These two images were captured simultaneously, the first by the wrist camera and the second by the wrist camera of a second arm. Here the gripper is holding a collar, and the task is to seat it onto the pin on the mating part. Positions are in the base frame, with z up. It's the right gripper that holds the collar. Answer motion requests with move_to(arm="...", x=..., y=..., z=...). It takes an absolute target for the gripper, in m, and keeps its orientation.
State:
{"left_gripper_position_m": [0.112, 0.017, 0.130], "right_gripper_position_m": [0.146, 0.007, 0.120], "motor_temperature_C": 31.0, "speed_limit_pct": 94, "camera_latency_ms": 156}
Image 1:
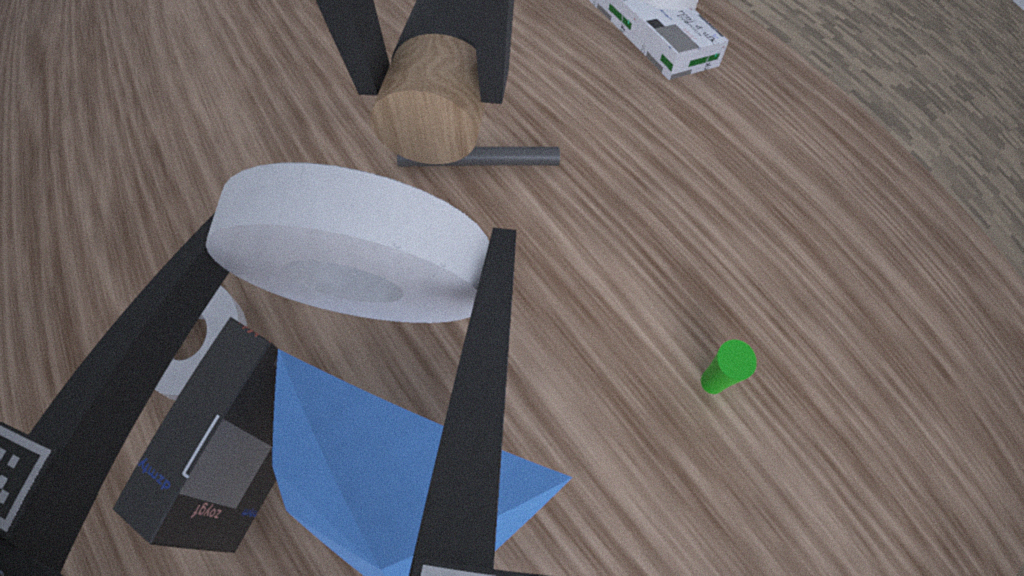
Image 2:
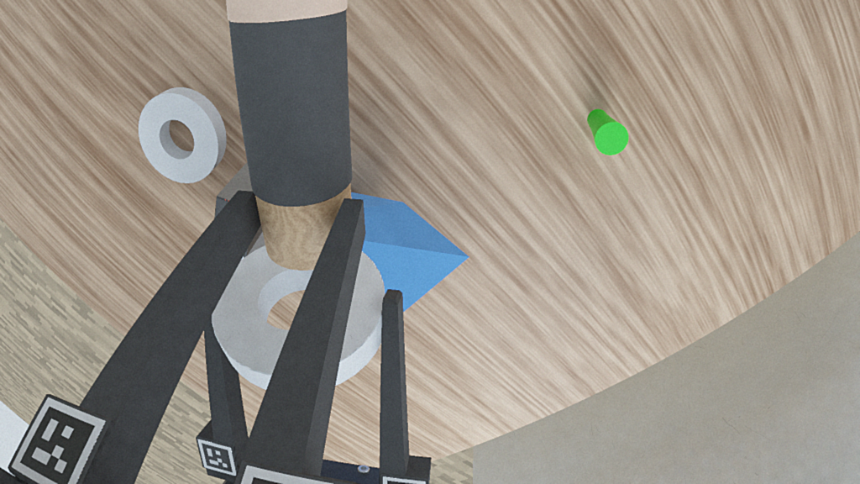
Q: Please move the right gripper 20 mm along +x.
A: move_to(arm="right", x=0.166, y=0.007, z=0.120)
